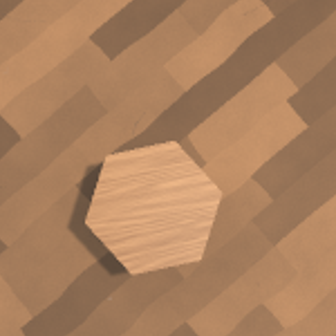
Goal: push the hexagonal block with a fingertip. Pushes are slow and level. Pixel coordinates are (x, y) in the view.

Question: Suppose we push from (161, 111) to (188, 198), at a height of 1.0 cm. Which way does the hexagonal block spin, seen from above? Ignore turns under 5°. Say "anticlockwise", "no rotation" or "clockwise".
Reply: clockwise
